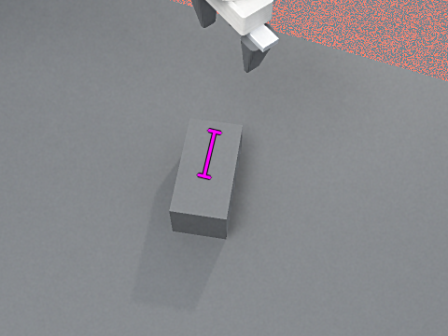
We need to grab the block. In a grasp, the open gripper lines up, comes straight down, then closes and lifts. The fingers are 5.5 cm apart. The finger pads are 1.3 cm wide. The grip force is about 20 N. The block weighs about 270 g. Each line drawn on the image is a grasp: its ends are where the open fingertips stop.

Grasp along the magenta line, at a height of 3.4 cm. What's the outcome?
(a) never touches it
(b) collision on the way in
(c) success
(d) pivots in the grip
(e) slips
b
